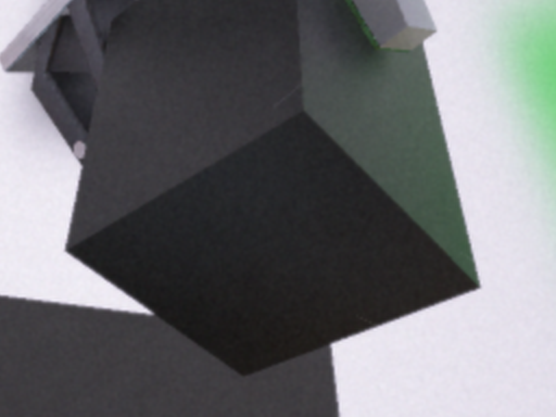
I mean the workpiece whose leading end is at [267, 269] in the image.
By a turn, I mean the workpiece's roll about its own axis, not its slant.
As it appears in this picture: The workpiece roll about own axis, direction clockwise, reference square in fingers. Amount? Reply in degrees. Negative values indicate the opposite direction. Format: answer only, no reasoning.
6
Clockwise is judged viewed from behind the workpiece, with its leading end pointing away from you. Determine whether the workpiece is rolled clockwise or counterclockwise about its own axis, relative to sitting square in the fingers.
counterclockwise
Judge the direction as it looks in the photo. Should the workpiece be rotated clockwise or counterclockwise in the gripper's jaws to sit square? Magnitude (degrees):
6° counterclockwise
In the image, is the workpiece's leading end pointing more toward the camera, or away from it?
toward
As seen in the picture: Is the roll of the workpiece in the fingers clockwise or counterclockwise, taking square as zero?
clockwise
